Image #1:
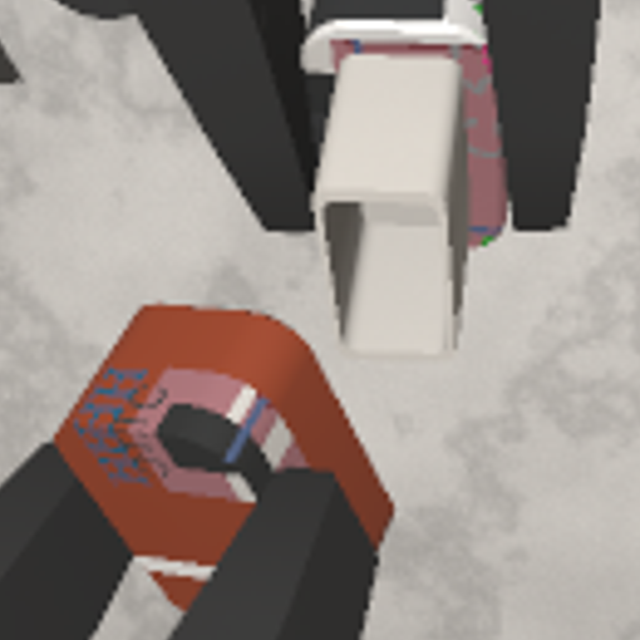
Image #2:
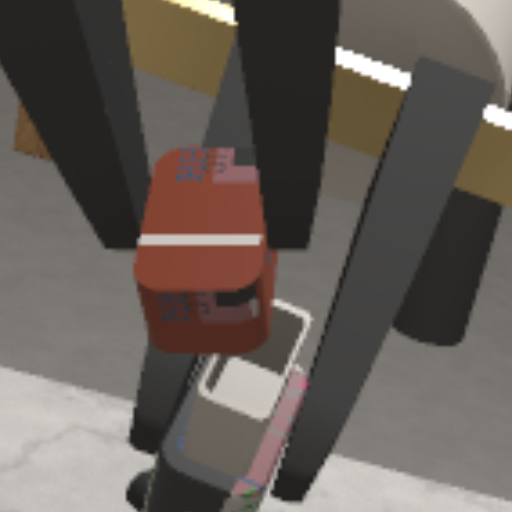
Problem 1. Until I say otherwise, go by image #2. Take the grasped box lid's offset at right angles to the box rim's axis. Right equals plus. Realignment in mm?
8.6 mm

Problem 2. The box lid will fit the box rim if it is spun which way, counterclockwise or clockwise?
clockwise

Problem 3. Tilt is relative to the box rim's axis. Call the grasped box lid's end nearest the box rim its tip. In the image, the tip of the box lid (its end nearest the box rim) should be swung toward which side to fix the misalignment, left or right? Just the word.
left

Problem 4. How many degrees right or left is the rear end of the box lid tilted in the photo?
17° left.

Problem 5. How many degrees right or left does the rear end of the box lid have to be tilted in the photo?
17° right.
